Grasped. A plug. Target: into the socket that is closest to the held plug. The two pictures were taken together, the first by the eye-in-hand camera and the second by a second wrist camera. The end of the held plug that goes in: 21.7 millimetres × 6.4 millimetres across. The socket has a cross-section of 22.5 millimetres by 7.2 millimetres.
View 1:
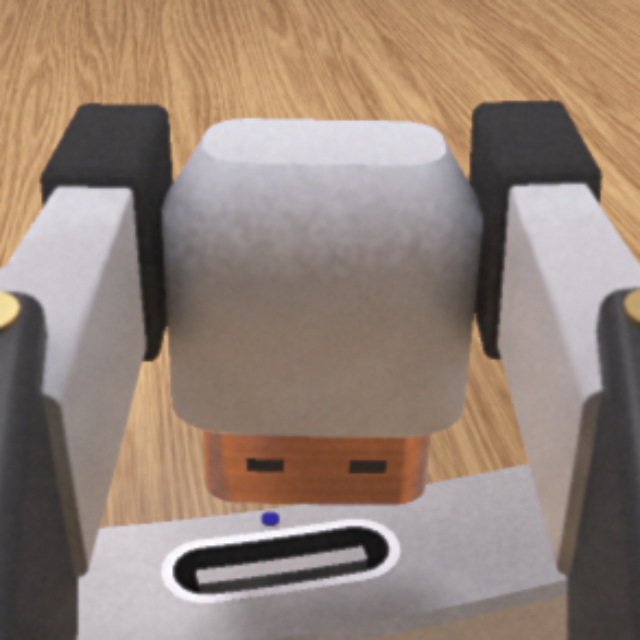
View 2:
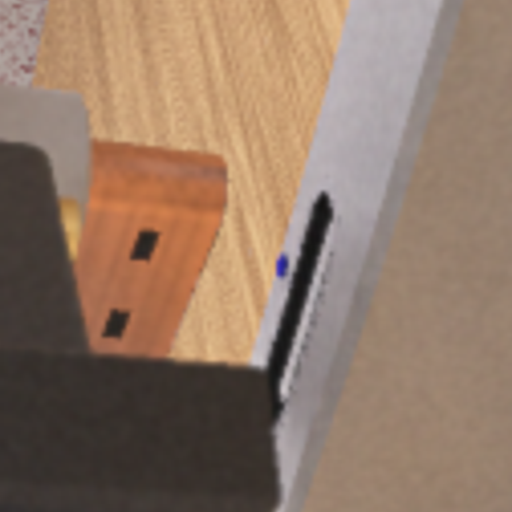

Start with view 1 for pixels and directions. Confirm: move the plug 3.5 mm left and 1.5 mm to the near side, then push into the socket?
No. Roll the plug 13° counterclockwise, as seen from its rear end. Then make that move, and slide it straight in.
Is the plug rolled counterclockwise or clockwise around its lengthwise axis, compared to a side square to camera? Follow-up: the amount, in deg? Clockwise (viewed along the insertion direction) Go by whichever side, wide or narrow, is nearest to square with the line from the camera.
Counterclockwise, 1°
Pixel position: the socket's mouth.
x=281, y=560
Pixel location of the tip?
x=315, y=485
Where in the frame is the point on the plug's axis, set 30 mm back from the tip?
x=322, y=220
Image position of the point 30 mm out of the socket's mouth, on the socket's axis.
x=274, y=323
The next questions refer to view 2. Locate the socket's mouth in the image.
x=297, y=313
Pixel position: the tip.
x=192, y=261
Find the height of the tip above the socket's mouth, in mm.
9.4 mm
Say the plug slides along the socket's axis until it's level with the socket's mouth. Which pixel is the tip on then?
x=306, y=271
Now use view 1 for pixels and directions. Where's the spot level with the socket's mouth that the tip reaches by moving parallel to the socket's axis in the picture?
x=315, y=550
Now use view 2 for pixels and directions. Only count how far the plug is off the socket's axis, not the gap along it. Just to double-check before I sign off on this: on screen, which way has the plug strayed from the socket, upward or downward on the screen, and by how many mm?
Upward, 3.4 mm
